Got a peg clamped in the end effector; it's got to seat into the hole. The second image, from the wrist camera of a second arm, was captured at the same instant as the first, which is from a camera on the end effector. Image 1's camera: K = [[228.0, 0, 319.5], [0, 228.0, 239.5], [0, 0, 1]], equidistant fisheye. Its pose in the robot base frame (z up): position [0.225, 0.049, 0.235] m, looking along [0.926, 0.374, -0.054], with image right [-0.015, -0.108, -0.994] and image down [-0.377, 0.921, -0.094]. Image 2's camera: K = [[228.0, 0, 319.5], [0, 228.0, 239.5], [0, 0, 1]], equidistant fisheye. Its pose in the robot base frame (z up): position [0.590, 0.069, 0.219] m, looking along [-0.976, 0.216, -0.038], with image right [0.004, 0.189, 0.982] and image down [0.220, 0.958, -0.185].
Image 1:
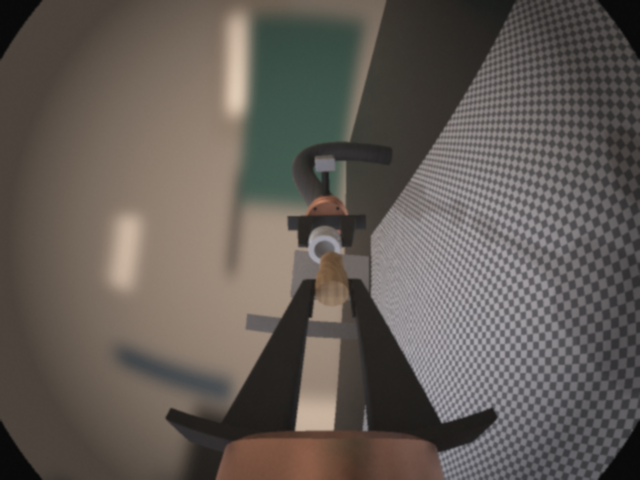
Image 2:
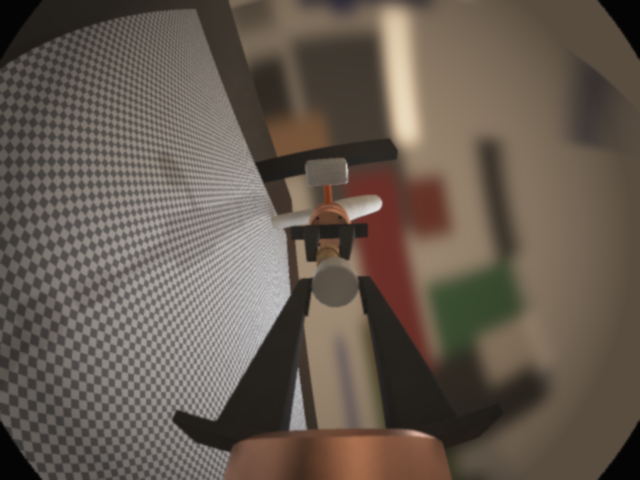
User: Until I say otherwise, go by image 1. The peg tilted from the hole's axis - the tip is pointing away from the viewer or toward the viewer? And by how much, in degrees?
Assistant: 5° toward
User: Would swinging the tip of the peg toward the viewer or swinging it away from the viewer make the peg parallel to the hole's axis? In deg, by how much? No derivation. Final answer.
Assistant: 5° away
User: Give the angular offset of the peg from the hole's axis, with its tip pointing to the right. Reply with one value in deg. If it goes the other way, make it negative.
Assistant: 0
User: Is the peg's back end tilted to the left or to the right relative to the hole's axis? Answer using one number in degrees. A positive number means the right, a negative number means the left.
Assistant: 0
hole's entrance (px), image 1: (324,250)
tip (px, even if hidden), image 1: (331,260)
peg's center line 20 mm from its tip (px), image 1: (331,273)
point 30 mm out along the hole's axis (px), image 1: (323,265)
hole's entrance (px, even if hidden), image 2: (334,275)
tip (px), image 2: (327,265)
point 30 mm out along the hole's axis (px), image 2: (334,262)
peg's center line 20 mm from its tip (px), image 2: (327,260)
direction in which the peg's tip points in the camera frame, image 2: [-0.05, 0.15, -0.99]
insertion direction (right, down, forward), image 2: [-0.05, 0.23, -0.97]
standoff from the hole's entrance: 22.4 mm
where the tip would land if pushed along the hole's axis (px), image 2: (326,274)
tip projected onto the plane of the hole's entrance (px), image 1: (331,249)
